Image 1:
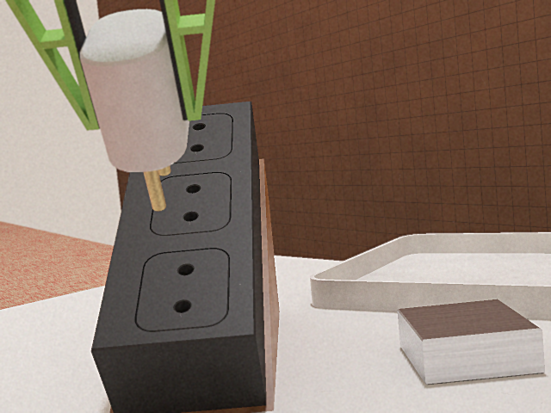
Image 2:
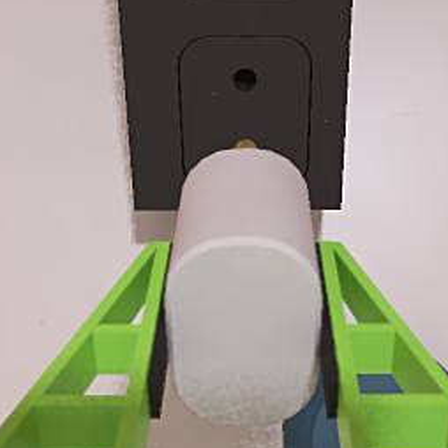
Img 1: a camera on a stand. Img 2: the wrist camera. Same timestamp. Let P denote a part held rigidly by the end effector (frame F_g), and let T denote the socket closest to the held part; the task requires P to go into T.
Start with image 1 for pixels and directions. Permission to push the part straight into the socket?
Yes. It's lined up and straight, so push it straight in.
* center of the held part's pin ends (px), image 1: [162, 189]
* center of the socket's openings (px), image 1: [184, 287]
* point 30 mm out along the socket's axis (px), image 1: [169, 223]
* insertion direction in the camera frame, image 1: [0.09, 0.79, 0.61]
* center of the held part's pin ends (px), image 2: [246, 192]
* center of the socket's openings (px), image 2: [245, 117]
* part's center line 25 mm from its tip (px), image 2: [245, 249]
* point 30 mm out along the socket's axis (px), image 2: [244, 163]
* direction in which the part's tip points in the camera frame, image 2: [0.01, -0.50, 0.87]
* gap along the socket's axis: 44 mm
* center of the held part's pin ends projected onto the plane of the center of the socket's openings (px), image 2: [246, 119]
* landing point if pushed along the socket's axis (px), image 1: [185, 288]
